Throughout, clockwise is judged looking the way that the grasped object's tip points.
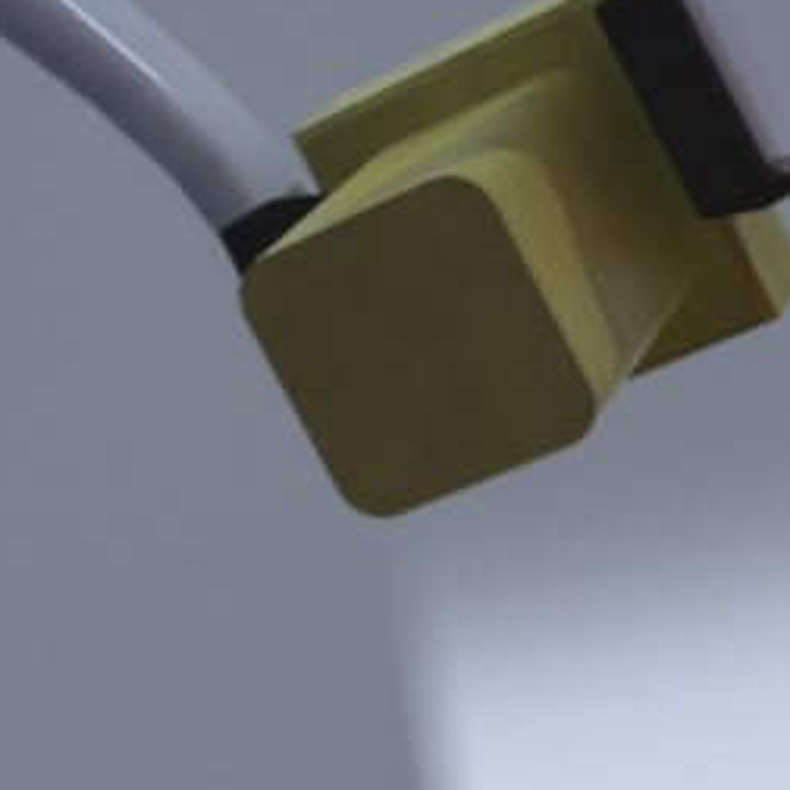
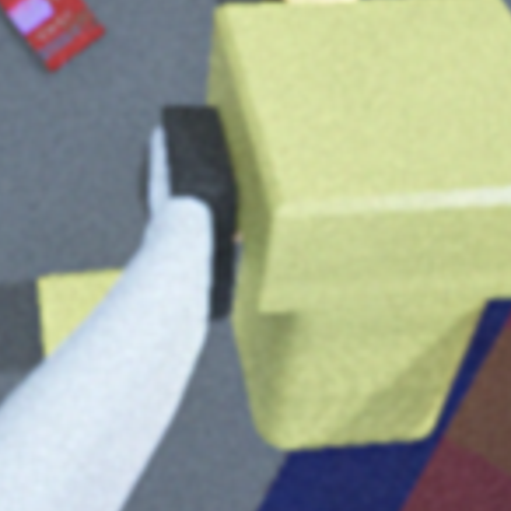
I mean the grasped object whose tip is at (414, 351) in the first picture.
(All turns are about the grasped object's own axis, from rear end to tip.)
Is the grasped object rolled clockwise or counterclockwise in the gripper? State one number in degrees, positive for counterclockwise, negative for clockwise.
5
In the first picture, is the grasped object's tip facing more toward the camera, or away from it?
Toward
